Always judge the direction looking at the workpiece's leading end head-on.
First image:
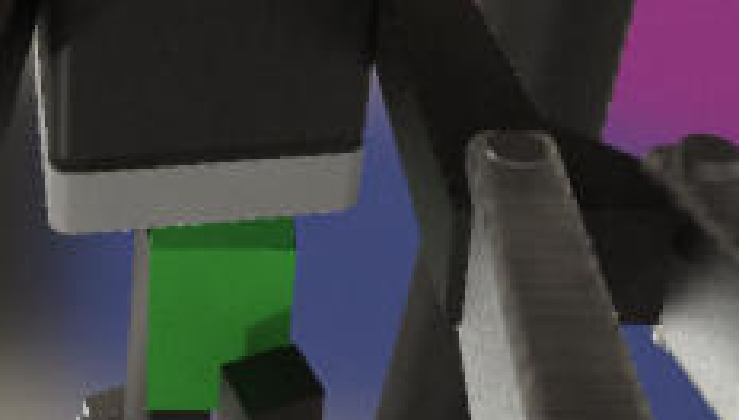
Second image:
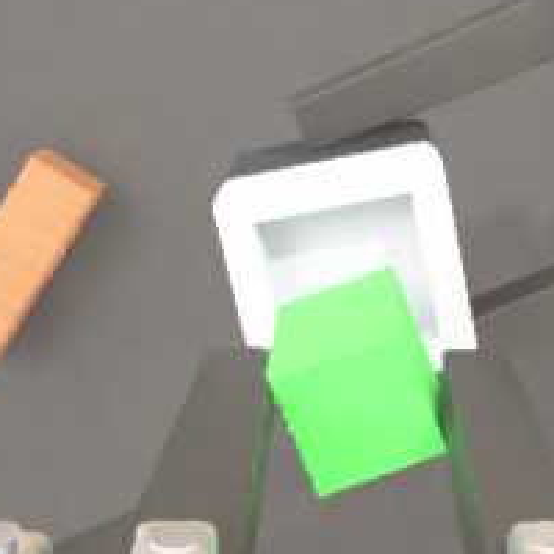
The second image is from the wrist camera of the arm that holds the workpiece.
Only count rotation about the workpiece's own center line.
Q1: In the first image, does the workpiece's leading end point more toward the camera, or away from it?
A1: toward
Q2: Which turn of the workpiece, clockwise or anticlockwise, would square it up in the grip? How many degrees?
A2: anticlockwise, 22°
